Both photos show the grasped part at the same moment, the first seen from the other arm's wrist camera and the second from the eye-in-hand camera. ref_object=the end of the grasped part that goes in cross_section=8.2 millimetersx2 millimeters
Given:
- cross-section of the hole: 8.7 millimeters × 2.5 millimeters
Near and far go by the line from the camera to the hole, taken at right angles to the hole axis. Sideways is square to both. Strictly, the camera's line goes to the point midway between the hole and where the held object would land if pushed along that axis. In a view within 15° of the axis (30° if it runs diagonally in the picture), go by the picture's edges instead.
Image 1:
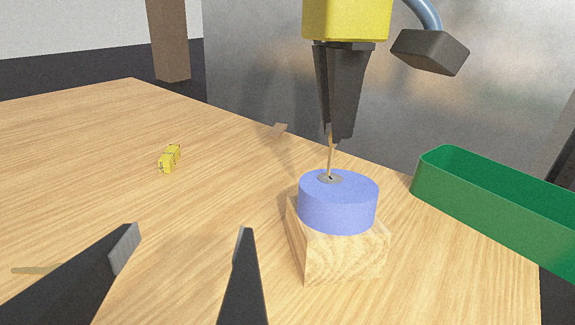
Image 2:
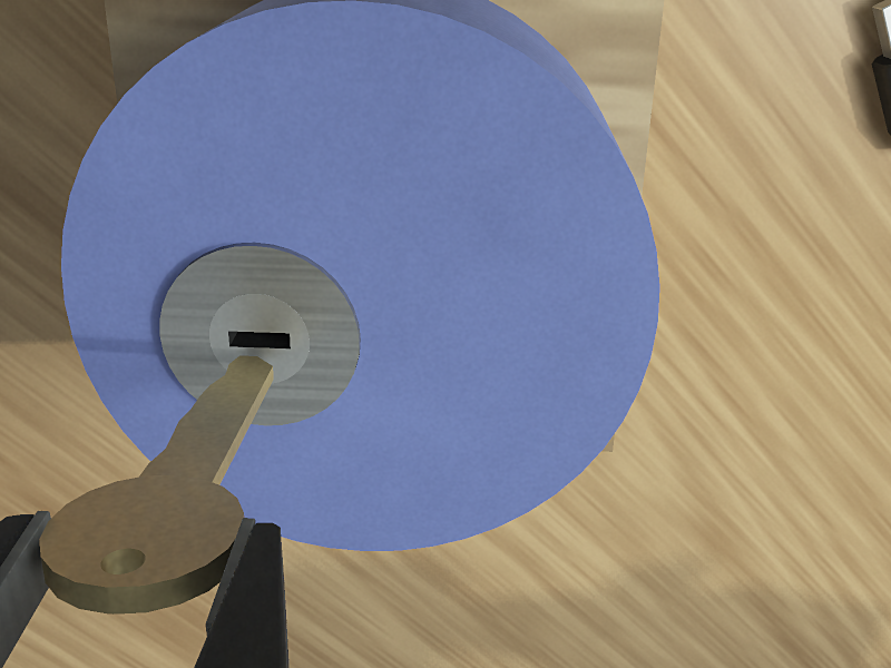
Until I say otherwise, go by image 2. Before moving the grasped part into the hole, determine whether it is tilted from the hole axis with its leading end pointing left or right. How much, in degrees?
2° right
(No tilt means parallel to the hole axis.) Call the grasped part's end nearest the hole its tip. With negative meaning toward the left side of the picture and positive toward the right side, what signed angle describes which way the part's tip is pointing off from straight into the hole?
+2°
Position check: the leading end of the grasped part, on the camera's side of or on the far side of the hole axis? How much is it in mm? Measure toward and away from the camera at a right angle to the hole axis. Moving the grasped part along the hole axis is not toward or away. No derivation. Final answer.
3 mm to the far side
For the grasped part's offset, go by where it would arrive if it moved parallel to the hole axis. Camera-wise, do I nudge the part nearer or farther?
nearer
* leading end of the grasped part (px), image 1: [327, 175]
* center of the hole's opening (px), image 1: [330, 177]
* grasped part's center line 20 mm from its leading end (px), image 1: [330, 158]
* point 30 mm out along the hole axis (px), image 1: [332, 151]
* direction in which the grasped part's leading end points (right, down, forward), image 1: [-0.09, 0.93, 0.36]
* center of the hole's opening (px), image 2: [259, 339]
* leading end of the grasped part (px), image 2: [248, 362]
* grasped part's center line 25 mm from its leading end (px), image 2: [197, 450]
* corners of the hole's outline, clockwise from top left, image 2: [228, 331], [289, 333], [290, 348], [229, 346]
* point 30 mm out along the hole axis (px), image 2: [202, 457]
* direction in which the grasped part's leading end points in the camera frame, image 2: [0.05, -0.38, 0.92]
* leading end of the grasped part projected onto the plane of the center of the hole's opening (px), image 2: [251, 357]
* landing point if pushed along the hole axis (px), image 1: [327, 177]
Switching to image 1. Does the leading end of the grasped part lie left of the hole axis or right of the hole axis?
left
